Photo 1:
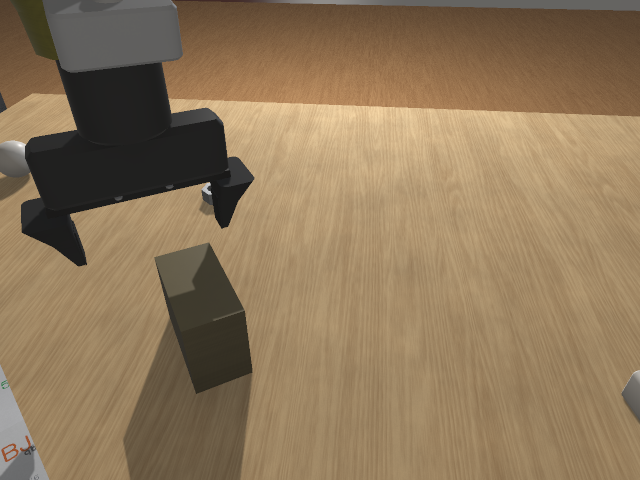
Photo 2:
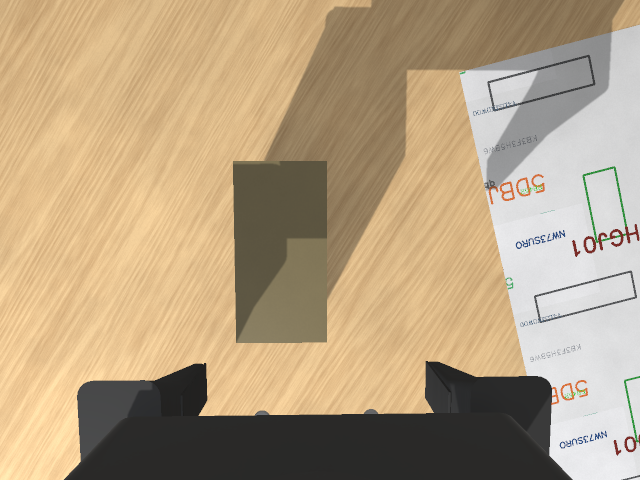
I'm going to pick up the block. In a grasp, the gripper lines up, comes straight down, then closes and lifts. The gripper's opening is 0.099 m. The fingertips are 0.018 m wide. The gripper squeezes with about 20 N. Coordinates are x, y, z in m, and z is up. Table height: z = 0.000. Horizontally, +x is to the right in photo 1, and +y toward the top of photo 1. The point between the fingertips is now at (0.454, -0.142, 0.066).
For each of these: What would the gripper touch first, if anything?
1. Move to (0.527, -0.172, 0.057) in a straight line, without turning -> The block
